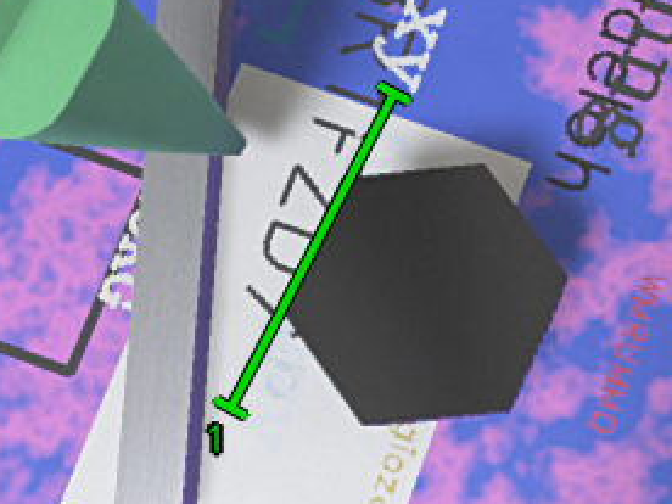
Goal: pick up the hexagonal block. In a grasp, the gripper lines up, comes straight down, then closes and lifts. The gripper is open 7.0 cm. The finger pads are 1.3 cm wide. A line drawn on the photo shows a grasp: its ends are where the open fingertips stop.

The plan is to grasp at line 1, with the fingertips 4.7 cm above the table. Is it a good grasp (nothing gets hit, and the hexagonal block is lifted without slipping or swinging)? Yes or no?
No
